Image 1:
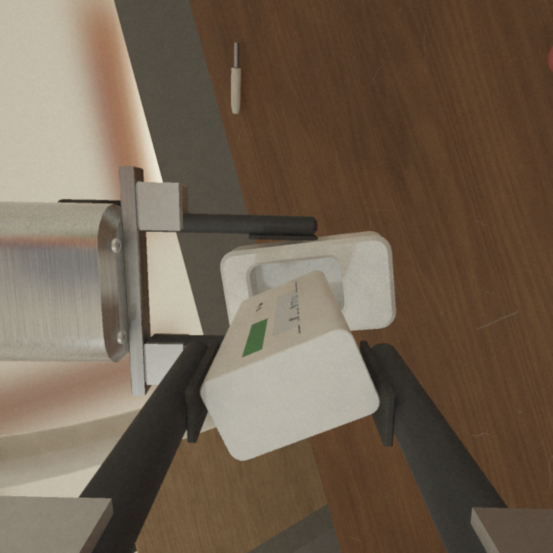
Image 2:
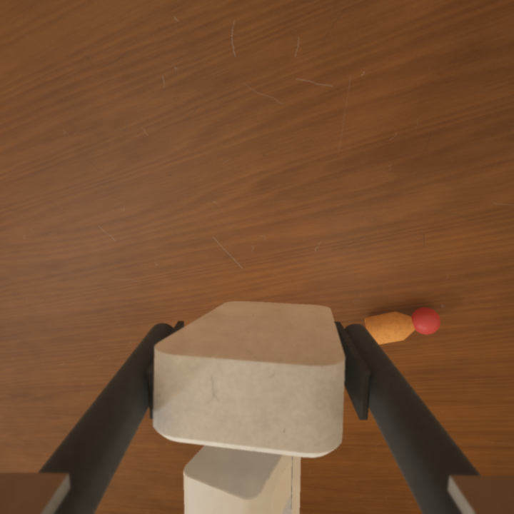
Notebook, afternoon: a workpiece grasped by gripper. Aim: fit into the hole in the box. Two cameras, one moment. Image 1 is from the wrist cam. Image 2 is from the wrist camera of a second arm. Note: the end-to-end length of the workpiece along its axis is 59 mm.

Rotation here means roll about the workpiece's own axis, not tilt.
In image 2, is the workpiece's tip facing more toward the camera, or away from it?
toward
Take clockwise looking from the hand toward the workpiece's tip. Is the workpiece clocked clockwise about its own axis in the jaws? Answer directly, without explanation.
no
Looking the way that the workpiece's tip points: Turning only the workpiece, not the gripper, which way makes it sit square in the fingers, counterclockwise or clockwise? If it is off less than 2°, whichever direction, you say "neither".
clockwise
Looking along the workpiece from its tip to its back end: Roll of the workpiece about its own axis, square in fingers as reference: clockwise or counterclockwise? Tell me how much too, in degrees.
clockwise, 24°
